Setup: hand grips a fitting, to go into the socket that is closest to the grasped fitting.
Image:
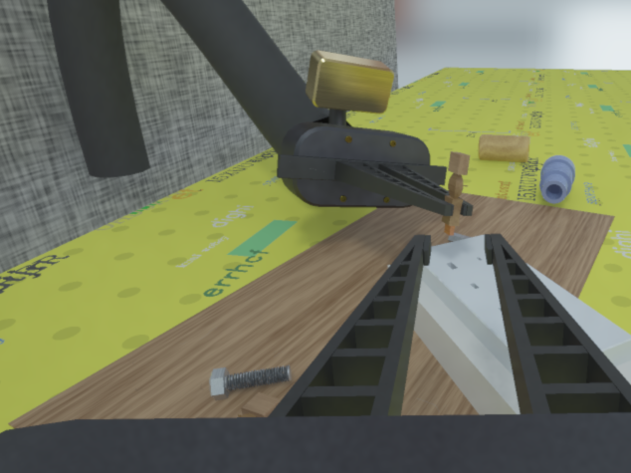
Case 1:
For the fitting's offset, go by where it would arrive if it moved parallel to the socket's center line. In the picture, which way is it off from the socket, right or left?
left

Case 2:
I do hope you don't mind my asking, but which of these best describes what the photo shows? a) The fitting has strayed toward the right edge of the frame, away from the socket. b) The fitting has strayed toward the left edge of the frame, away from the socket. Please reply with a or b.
b

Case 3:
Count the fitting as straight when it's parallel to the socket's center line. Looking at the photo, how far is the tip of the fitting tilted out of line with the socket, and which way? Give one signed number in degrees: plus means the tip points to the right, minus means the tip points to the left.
-8°

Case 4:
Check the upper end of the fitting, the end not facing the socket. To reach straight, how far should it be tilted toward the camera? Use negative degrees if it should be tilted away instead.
10°

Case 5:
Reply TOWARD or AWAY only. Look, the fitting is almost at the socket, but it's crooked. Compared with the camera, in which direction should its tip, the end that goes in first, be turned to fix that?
AWAY

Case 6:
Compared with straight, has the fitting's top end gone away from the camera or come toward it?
Away
